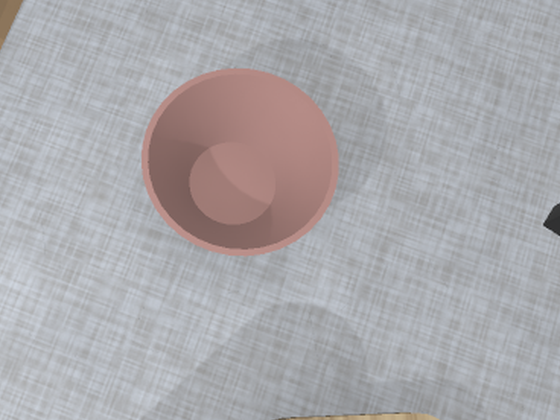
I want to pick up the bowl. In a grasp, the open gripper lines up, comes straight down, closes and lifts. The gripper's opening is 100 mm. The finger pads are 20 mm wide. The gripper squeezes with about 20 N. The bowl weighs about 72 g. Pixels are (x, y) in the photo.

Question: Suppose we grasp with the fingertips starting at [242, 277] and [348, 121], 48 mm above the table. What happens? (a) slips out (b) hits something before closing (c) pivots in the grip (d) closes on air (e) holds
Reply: d
